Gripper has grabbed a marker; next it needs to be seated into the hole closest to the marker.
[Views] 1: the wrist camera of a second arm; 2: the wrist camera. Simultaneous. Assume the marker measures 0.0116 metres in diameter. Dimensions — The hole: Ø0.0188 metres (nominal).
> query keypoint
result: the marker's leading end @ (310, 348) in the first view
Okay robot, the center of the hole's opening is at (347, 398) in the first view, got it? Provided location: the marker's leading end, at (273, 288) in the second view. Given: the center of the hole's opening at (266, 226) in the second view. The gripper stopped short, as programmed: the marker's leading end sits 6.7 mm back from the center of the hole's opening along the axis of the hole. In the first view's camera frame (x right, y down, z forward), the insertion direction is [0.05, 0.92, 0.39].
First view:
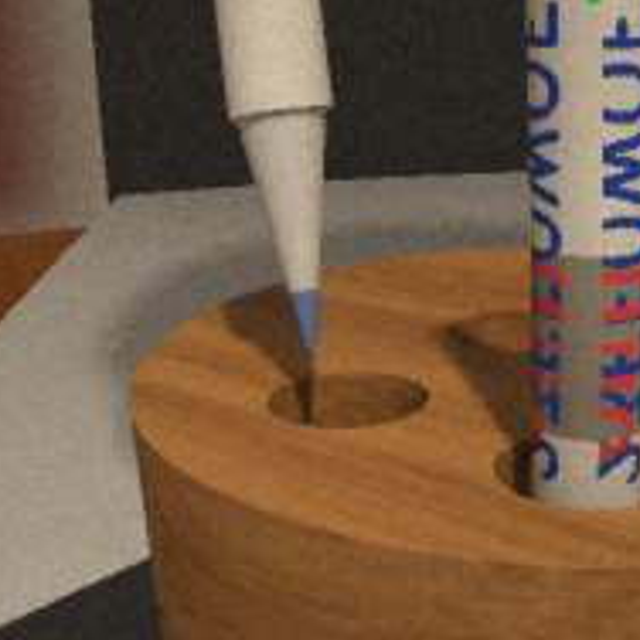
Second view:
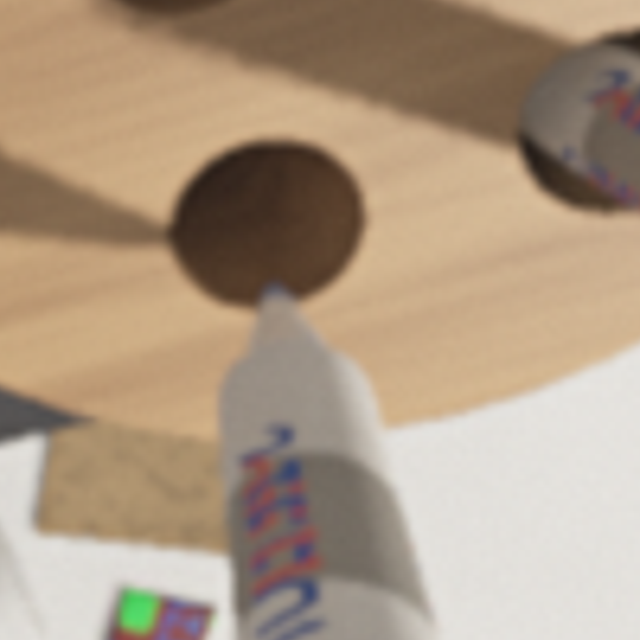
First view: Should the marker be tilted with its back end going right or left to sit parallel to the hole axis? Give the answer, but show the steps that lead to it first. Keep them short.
Leading end at (310, 348)
30 mm back along its center line: (277, 83)
If it were straight, that would be at (293, 80)
The difference has a component of 17.6 px left
At about 9.24 px/mm, that's 17.6 / 9.24 = 1.9 mm
Its back end leans asin(1.9 / 30) = 4° that way, so its leading end points right
Final answer: Right

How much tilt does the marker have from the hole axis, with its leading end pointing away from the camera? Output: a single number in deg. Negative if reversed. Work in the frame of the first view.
-11

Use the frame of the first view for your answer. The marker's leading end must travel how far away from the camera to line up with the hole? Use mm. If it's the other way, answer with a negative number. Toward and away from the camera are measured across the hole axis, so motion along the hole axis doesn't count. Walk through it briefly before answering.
The first view: leading end at (310, 348), hole at (347, 398)
The second view: leading end at (273, 288), hole at (266, 226)
Let g be the gap along the axis, d the offset away from the first view's camera, and s the offset to the right in the first view
s ≈ -3.9 mm
In the first view it looks 5.9 mm out along the axis: 0.94 g + 0.34 d + 0.01 s = 5.9
In the second view it looks 5.3 mm out along the axis: 0.44 g - 0.8 d - 0.4 s = 5.3
Solving: g = 6.7 mm, d = -1.0 mm
Final answer: 1.0

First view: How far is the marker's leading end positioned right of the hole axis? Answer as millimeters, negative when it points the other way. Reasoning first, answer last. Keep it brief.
Leading end at (310, 348), hole at (347, 398)
Gap along the axis ≈ 6.7 mm
Pushed straight in, it lands at (314, 403)
Its miss has a component of 33.6 px left
Scale that way ≈ 8.71 px/mm
Offset = 33.6 / 8.71 = 3.9 mm
Final answer: -3.9
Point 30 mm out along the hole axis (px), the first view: (333, 138)
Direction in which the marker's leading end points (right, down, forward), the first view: [0.12, 0.97, 0.20]
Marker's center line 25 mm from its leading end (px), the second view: (292, 397)
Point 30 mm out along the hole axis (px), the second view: (367, 356)
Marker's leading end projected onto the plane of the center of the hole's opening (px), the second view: (255, 262)
